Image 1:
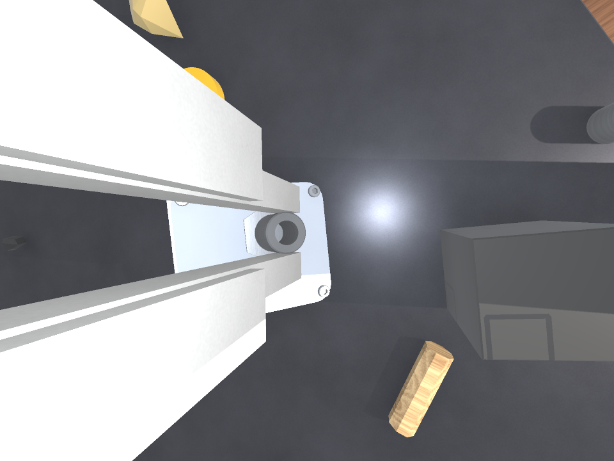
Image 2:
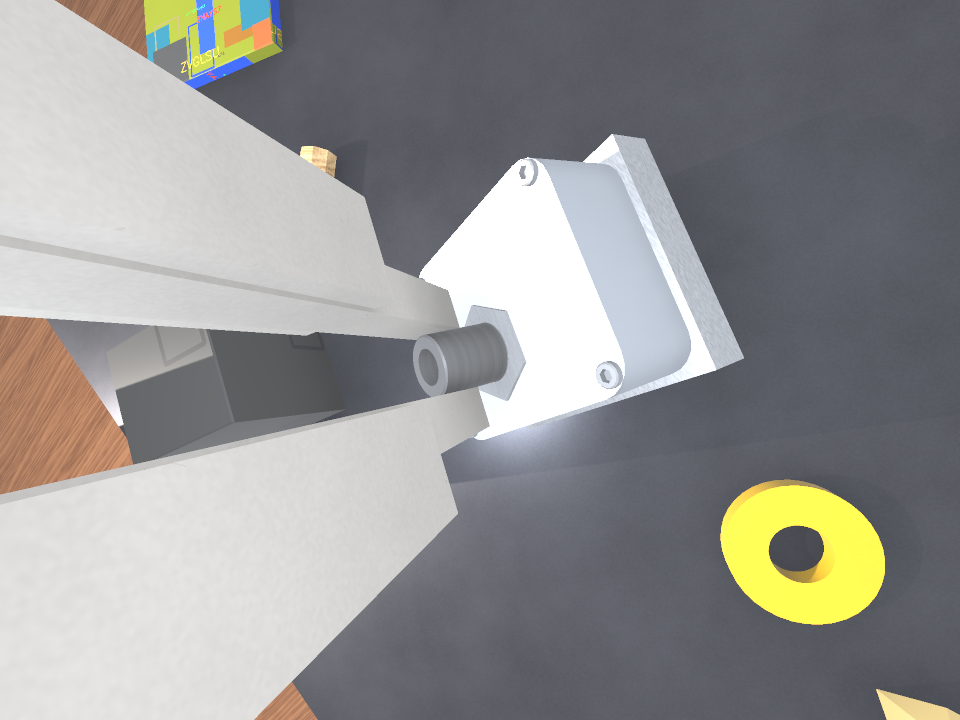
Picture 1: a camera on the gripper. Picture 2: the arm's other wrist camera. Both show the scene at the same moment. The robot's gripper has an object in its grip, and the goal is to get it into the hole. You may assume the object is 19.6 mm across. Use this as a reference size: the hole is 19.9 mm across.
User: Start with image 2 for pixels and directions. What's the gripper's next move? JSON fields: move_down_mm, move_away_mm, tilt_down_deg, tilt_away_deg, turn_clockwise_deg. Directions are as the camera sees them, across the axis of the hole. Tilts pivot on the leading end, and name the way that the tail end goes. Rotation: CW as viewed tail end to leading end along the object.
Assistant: {"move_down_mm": 0.0, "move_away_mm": 0.1, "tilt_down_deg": 0, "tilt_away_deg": -1, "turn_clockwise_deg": 0}
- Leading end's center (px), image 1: (272, 233)
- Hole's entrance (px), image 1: (272, 233)
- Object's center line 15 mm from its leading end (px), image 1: (281, 232)
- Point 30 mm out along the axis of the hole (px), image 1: (291, 233)
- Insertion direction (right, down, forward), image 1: [-0.38, 0.01, 0.93]
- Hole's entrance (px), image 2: (488, 352)
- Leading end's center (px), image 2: (487, 352)
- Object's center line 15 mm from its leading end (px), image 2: (449, 362)
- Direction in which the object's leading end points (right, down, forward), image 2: [0.80, -0.21, 0.57]
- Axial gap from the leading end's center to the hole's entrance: 0.3 mm
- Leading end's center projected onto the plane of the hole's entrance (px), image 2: (488, 352)
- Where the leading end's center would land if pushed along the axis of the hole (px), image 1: (272, 233)
